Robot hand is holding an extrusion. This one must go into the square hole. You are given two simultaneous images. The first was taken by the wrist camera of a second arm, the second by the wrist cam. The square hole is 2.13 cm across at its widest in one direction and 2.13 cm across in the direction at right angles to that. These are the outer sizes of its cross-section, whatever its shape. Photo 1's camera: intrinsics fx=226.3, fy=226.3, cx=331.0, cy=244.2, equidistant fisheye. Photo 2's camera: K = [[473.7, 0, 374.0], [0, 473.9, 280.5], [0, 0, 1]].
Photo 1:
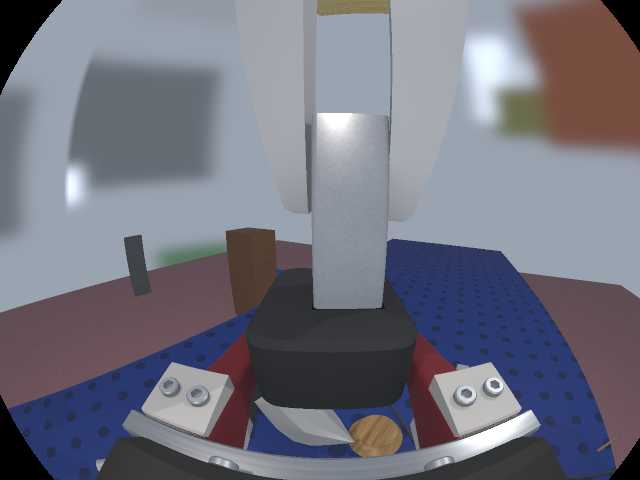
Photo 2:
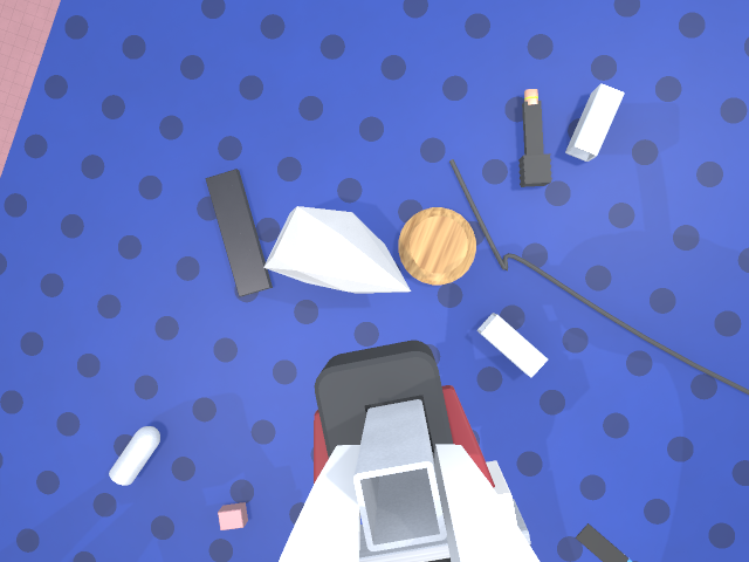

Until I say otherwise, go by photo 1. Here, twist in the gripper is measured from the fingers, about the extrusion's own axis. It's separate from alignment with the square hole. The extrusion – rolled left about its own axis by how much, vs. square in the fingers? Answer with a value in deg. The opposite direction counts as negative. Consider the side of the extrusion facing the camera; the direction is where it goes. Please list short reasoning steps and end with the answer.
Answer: Across its tip, its midline runs from (315, 293) to (376, 293)
Square in the fingers, that would run from (316, 291) to (377, 295)
So it's rolled about 11° right
Final answer: -11
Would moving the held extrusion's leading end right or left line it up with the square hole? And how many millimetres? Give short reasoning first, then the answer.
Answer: Tip at (346, 293), square hole at (346, 293)
Gap along the axis ≈ 0.2 mm
Pushed straight in, it lands at (346, 294)
Its miss has a component of 0.2 px left
Scale that way ≈ 3.06 px/mm
Offset = 0.2 / 3.06 = 0.1 mm
Final answer: Right, 0.1 mm
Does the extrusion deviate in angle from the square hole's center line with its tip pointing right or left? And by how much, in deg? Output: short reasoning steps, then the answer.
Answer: Tip at (346, 293)
50 mm back along its center line: (348, 132)
If it were straight, that would be at (348, 132)
The difference has a component of 0.3 px right
At about 3.43 px/mm, that's 0.3 / 3.43 = 0.1 mm
Its back end leans asin(0.1 / 50) = 0° that way
Final answer: 0 degrees
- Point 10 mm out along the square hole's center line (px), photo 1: (347, 264)
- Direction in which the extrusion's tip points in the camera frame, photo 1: [0.00, 0.97, 0.23]
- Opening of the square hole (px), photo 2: (399, 429)
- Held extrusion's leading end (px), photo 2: (399, 430)
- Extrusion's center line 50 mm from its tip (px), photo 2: (399, 501)
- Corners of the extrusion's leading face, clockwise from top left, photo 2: (366, 408), (421, 398), (432, 453), (377, 462)
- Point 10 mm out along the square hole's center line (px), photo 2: (399, 439)
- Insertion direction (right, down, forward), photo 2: [0.05, -0.04, 1.00]
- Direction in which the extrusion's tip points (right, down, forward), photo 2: [0.05, -0.04, 1.00]
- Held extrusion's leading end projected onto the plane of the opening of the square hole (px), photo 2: (399, 430)
